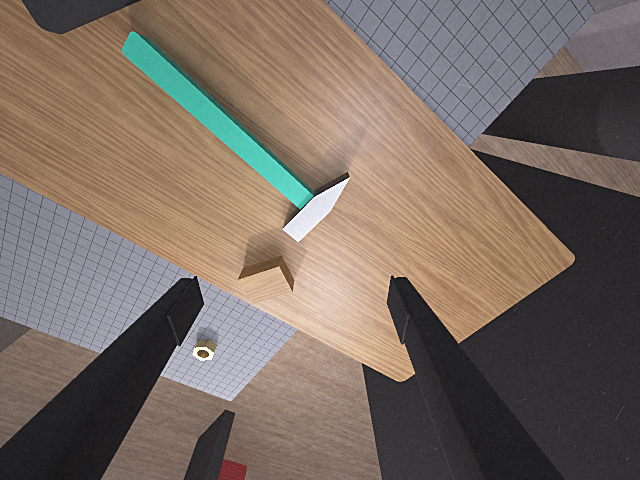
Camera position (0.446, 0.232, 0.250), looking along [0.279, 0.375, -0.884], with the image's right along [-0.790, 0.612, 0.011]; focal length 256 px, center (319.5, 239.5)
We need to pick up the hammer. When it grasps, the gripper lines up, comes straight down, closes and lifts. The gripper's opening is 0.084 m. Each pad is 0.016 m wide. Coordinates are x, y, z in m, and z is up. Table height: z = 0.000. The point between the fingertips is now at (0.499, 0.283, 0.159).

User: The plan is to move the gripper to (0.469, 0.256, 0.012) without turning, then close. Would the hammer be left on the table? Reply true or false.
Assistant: true
